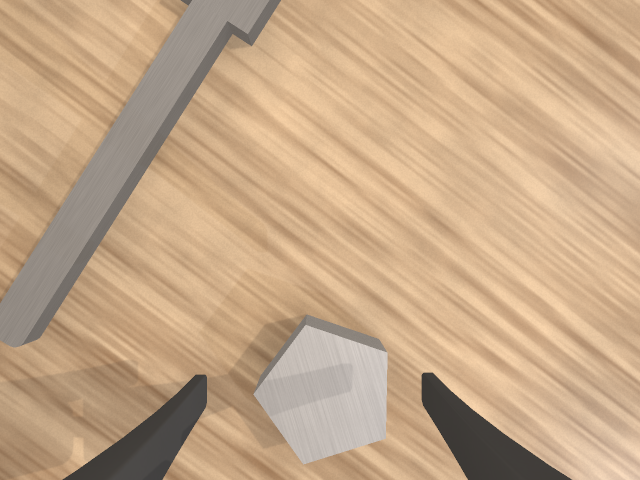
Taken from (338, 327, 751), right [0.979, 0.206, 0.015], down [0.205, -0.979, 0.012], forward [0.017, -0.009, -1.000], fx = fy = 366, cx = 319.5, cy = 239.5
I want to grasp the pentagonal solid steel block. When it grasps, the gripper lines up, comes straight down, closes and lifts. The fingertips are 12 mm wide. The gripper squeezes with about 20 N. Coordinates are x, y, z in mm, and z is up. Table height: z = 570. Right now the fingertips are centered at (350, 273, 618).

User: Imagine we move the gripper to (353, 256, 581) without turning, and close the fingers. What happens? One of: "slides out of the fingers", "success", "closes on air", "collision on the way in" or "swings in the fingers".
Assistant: success
